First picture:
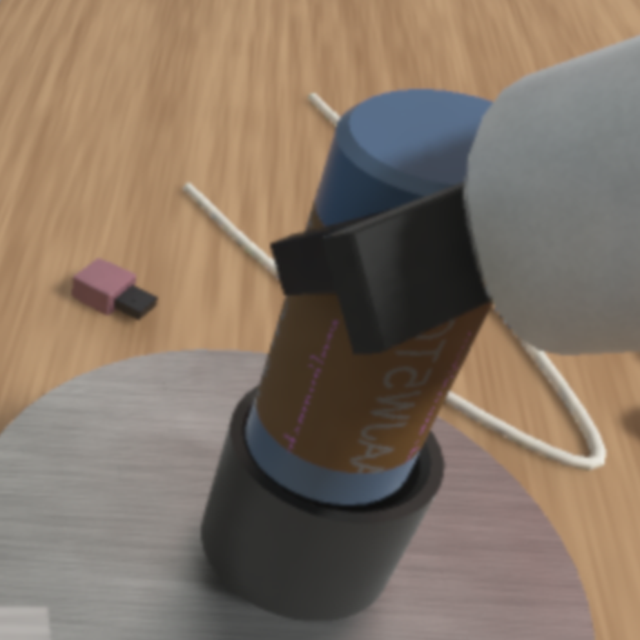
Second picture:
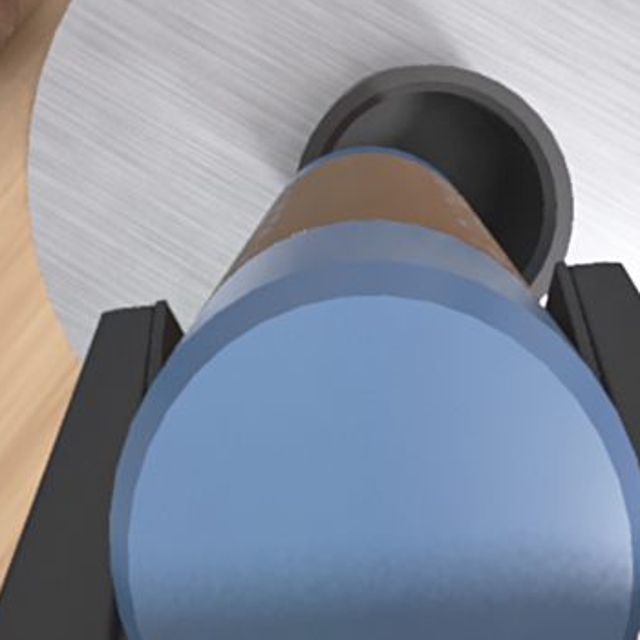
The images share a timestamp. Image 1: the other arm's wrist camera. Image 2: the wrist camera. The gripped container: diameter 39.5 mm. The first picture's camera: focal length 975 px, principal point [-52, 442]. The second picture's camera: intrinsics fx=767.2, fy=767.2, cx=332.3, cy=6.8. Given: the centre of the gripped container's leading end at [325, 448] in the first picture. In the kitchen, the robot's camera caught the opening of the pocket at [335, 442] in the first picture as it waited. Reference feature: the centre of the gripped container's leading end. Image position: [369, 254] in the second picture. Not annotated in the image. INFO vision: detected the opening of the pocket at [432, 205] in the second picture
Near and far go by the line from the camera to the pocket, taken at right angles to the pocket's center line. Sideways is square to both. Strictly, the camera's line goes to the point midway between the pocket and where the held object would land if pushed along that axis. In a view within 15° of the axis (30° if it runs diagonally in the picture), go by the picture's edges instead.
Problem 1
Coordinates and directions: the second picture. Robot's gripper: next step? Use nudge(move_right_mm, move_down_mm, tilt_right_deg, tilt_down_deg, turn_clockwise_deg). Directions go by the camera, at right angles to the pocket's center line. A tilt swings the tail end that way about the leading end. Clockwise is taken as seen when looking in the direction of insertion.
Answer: nudge(12.5, -7.1, 0, 0, 0)
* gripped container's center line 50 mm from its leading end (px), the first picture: [387, 290]
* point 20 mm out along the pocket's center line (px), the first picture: [357, 388]
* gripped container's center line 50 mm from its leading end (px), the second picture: [372, 358]
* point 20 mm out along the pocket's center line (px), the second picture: [443, 226]
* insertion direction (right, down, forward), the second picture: [0.03, 0.08, 1.00]
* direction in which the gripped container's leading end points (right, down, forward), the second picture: [0.04, 0.08, 1.00]
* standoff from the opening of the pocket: 10.2 mm
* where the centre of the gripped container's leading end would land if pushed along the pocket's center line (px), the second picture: [368, 241]
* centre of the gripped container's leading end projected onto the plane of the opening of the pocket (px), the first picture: [314, 475]
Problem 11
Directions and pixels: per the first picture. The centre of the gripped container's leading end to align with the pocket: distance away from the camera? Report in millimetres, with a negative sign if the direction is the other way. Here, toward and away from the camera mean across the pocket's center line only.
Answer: 14.3
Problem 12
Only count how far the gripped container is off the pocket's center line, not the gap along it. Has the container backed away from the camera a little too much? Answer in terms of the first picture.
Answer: No
